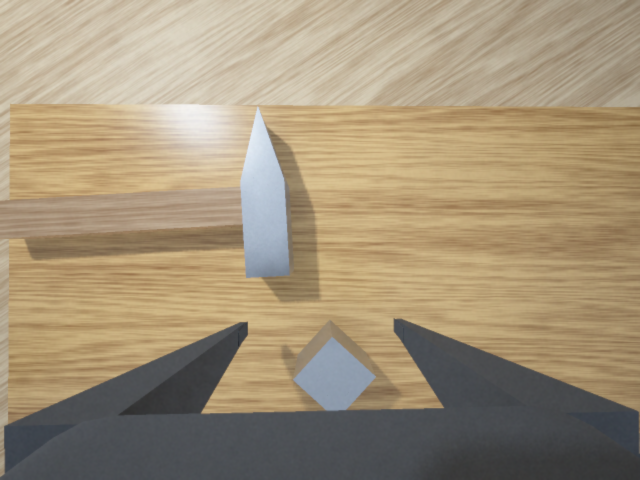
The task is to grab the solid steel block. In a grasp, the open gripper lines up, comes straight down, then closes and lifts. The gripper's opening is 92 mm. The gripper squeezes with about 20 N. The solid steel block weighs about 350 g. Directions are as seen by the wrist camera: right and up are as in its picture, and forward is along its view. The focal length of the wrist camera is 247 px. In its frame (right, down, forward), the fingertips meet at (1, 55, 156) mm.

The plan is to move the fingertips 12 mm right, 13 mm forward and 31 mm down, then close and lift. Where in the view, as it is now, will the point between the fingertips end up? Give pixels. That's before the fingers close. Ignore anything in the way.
(338, 365)

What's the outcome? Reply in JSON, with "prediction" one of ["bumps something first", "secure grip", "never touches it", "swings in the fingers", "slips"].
{"prediction": "secure grip"}

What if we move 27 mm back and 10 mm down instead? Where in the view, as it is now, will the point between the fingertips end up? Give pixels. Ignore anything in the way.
(321, 363)

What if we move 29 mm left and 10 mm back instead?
(271, 332)

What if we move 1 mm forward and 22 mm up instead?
(320, 291)

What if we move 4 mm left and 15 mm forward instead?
(315, 319)

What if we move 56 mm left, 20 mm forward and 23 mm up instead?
(242, 283)
